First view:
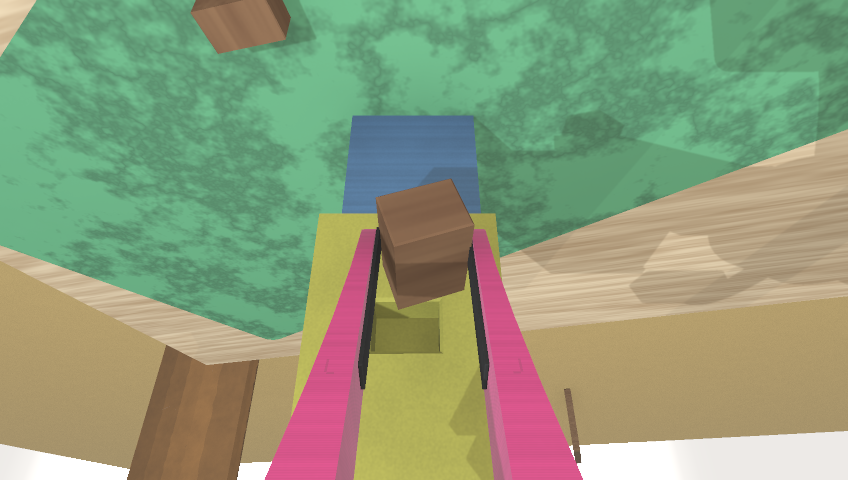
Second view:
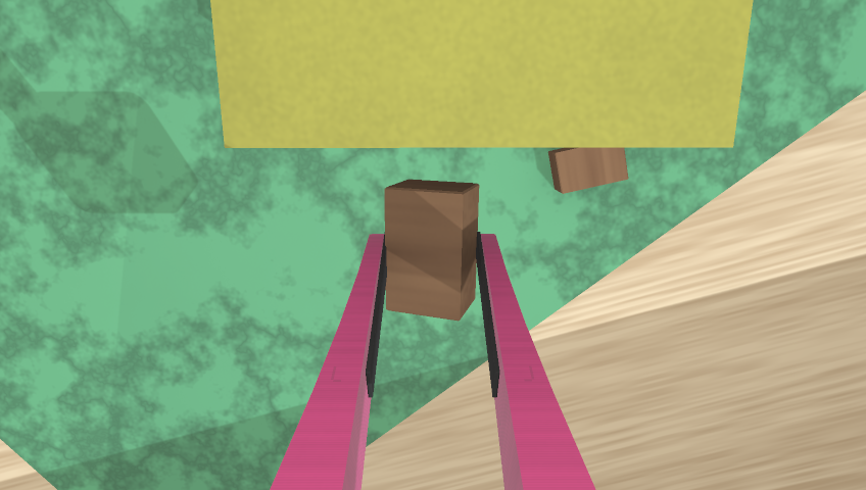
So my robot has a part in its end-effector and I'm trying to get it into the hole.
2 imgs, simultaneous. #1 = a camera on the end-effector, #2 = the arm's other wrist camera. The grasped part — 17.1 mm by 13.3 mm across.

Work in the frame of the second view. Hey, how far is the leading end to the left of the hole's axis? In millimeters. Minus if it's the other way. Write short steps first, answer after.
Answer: Leading end at (433, 185), hole at (456, 136)
Gap along the axis ≈ 10.4 mm
Pushed straight in, it lands at (433, 135)
Its miss has a component of 23.1 px to the left
Scale that way ≈ 4.94 px/mm
Offset = 23.1 / 4.94 = 4.7 mm
=> 4.7
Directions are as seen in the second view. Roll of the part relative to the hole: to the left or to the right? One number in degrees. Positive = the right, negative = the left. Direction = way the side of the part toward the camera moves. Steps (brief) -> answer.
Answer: Across its leading end, its midline runs from (396, 182) to (471, 187)
Matched to the hole, that would run from (393, 184) to (473, 185)
So it's rolled about 19° to the left
=> -19
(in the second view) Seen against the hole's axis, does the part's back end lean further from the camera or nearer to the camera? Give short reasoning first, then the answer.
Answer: Leading end at (433, 185)
20 mm back along its center line: (432, 273)
If it were straight, that would be at (433, 274)
The difference has a component of 0.9 px further from the camera
At about 1.29 px/mm, that's 0.9 / 1.29 = 0.7 mm
Its back end leans asin(0.7 / 20) = 2° that way, so its leading end points nearer to the camera
=> further
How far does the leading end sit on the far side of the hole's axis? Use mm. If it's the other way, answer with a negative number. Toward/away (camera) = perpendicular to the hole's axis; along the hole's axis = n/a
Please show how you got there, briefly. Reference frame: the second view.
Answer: The second view: leading end at (433, 185), hole at (456, 136)
The first view: leading end at (422, 278), hole at (405, 324)
Let g be the gap along the axis, d the offset away from the second view's camera, and s the offset to the right in the second view
s ≈ -4.7 mm
In the second view it looks 10.2 mm out along the axis: 1.0 g - 0.02 d = 10.2
In the first view it looks 11.1 mm out along the axis: 0.4 g + 0.92 d + 0.06 s = 11.1
Solving: g = 10.4 mm, d = 7.9 mm
=> 7.9
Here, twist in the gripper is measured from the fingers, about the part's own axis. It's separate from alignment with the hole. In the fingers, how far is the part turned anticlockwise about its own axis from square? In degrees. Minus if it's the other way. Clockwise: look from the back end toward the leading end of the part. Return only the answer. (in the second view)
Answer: 19
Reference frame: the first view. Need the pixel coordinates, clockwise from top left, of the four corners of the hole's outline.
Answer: (373, 300), (439, 300), (440, 350), (370, 350)
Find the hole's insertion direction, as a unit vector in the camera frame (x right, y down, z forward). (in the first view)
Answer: [0.00, 0.54, 0.84]
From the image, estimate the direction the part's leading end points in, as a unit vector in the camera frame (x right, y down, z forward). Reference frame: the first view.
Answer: [-0.01, 0.57, 0.82]
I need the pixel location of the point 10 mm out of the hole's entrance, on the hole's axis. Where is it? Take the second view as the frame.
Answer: (455, 187)
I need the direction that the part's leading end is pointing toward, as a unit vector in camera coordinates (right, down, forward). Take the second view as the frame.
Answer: [0.01, -0.96, -0.27]
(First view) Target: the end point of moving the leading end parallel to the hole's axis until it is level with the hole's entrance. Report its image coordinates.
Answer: (422, 296)
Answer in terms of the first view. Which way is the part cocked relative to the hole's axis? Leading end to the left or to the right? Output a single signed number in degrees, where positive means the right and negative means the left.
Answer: -1
